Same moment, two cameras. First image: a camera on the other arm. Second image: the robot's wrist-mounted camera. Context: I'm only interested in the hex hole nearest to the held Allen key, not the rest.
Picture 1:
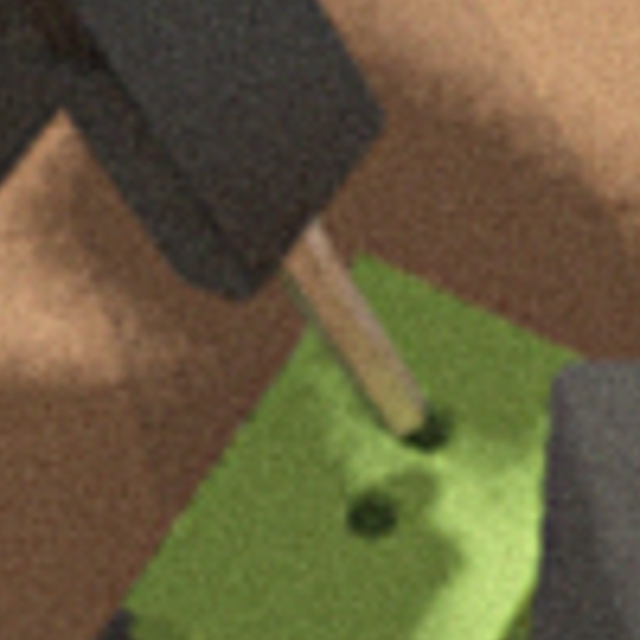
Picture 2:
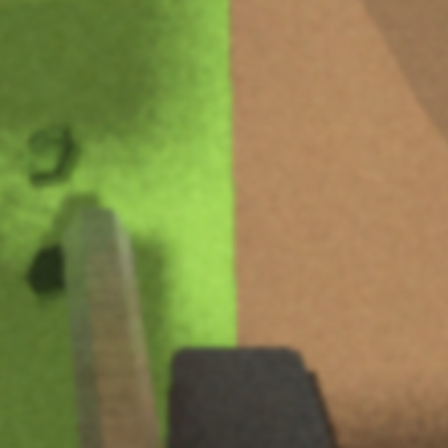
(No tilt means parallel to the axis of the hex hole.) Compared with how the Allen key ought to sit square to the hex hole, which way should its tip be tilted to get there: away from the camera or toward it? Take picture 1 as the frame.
Away from the camera

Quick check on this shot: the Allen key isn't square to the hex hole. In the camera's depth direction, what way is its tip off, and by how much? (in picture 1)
Toward the camera, 11°

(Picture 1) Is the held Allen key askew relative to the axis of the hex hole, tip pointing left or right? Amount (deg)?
Right, 17°

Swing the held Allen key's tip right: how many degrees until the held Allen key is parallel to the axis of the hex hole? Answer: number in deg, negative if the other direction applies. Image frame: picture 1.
-17

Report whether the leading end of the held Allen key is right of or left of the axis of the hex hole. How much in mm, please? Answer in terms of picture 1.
Left, 2 mm

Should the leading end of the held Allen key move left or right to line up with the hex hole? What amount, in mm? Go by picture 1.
Right, 2 mm

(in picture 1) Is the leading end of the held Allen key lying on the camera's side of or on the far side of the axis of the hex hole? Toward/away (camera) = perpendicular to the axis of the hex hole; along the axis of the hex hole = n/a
Camera's side
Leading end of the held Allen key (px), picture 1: (402, 415)
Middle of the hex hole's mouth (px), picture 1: (425, 428)
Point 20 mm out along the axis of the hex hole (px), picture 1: (415, 318)
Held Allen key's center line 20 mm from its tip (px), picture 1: (313, 276)
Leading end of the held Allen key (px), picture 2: (95, 233)
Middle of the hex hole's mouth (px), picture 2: (52, 159)
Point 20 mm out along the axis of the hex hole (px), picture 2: (160, 243)
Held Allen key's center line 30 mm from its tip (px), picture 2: (117, 421)
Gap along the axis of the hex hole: 8 mm
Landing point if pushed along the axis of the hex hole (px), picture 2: (54, 199)
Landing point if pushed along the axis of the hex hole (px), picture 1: (406, 458)

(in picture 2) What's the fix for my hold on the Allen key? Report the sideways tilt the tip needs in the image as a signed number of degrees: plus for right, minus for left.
-21°

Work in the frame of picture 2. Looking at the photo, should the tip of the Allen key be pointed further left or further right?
It should be pointed further left.
